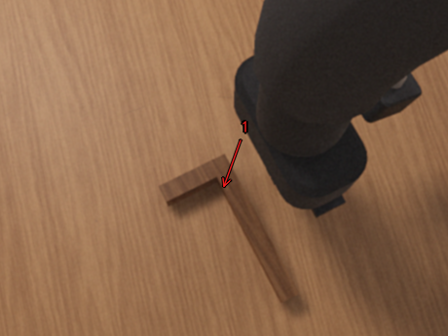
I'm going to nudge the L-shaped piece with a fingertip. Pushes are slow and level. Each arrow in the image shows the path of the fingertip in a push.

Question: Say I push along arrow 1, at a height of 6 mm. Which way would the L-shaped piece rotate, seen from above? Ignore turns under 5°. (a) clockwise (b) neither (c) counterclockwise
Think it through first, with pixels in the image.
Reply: The push goes from (240, 140) to (223, 186).
In the image, it goes mostly down.
The center of mass is at (235, 216).
The push's line passes left of the center of mass.
Pushing down, left of the center of mass, turns it counterclockwise.
Answer: c
